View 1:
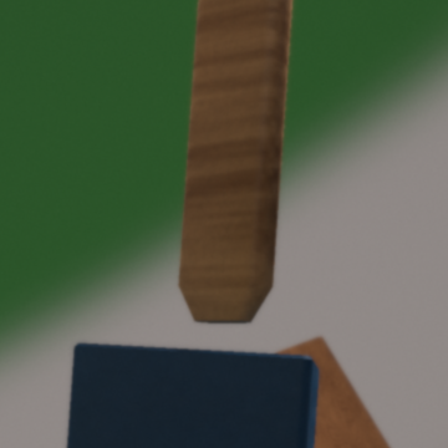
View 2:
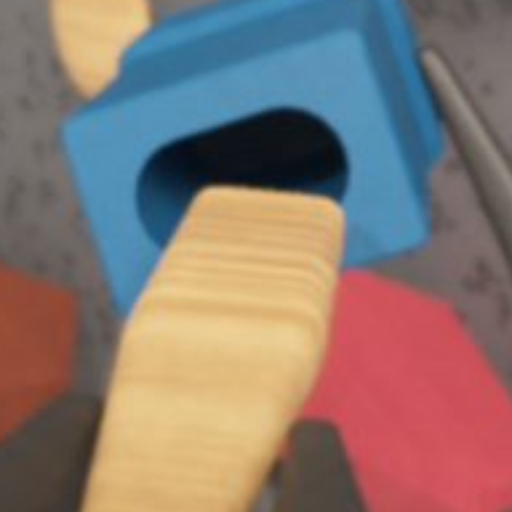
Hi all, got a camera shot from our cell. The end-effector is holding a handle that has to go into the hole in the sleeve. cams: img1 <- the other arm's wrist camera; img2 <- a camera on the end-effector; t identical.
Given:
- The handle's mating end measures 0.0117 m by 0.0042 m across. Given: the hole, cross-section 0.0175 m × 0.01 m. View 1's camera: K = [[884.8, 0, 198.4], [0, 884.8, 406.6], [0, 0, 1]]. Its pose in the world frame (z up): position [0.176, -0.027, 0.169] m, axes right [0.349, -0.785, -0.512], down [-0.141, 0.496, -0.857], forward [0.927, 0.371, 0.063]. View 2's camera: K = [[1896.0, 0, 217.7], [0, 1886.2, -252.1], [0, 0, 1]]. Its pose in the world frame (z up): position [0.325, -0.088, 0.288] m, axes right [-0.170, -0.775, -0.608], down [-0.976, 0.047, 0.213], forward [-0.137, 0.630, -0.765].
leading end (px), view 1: (222, 321)
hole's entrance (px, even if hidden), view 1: (203, 355)
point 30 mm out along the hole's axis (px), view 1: (221, 94)
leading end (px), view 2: (271, 209)
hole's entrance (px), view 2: (241, 183)
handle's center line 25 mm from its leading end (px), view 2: (241, 294)
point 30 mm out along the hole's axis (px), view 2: (197, 280)
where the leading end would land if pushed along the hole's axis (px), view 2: (275, 198)
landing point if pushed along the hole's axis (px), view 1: (219, 355)
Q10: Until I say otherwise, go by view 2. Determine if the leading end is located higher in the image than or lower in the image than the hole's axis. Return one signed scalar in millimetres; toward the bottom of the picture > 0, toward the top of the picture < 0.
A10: 1
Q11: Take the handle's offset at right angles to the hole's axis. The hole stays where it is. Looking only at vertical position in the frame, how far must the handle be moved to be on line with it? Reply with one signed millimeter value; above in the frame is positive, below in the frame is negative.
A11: +1 mm
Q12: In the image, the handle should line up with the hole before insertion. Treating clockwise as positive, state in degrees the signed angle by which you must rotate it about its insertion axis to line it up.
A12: -23.3°
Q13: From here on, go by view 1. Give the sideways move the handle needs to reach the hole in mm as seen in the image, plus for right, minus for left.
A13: -2 mm
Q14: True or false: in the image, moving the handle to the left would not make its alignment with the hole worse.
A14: True
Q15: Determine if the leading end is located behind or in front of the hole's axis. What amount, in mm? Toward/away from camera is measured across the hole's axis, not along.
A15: 2 mm in front
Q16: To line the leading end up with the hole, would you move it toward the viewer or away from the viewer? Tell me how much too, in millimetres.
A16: 2 mm away
